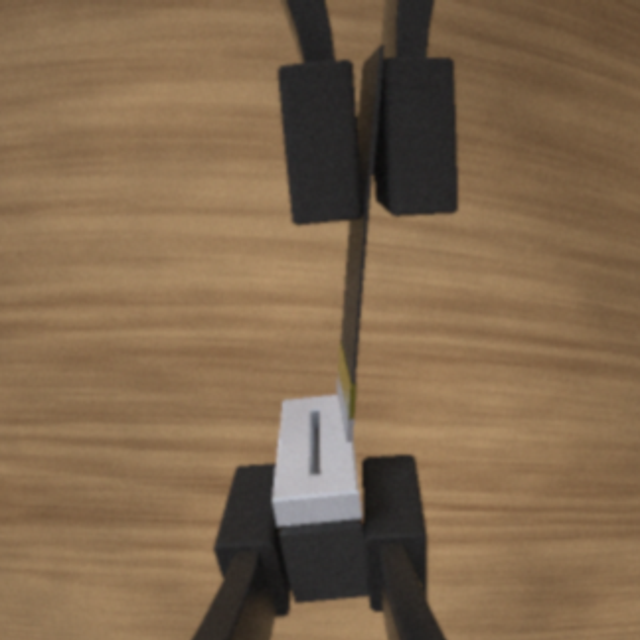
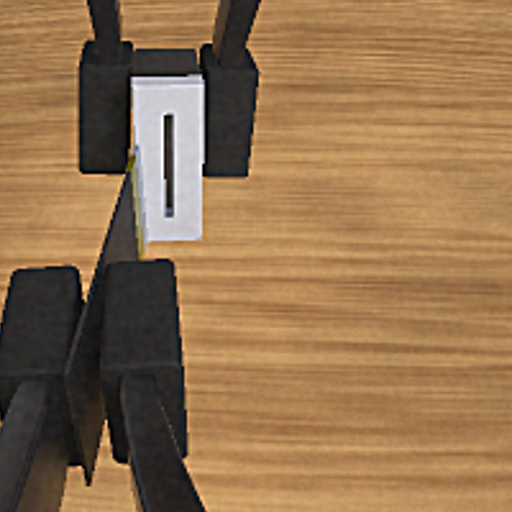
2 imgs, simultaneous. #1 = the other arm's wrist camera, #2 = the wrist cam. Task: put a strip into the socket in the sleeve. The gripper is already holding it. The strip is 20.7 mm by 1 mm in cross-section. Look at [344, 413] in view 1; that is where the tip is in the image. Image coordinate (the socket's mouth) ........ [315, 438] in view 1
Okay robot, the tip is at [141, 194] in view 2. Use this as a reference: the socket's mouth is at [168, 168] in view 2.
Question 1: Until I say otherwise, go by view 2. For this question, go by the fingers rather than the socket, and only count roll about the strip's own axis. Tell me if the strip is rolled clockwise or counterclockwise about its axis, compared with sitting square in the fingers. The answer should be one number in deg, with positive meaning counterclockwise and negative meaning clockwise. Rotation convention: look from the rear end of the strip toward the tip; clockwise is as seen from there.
0.1

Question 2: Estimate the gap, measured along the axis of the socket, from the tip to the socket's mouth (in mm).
1.9

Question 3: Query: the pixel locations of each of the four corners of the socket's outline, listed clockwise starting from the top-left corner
[163, 115], [172, 115], [173, 217], [164, 217]

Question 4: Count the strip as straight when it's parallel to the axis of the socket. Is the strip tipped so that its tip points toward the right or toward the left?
Its tip points toward the right.

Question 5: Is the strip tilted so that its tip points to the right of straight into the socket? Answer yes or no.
yes

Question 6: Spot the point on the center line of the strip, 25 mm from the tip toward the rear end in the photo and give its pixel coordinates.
[119, 273]

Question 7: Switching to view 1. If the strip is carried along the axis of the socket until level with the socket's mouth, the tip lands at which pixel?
[345, 423]

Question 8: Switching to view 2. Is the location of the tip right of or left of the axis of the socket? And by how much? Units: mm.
5.3 mm left

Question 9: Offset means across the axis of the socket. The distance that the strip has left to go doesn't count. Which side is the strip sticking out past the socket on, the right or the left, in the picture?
left

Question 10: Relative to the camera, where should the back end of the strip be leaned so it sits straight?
Toward the camera

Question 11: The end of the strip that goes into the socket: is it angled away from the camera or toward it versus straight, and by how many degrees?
Toward the camera, 1.5°

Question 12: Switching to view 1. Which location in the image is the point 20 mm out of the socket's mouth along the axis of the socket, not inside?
[301, 326]

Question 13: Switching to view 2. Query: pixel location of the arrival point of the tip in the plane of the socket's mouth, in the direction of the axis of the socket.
[141, 189]

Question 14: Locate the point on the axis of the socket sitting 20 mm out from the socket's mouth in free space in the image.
[173, 223]

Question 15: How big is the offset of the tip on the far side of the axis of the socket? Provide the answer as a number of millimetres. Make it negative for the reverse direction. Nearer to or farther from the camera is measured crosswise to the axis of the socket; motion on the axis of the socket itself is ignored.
4.2

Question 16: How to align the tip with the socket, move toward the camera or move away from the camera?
Toward

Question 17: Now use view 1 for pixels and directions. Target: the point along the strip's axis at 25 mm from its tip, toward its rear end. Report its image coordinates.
[354, 271]

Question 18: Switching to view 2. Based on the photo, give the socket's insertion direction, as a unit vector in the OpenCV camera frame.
[-0.05, -0.57, 0.82]

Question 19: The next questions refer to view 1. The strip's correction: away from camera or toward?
Toward the camera.
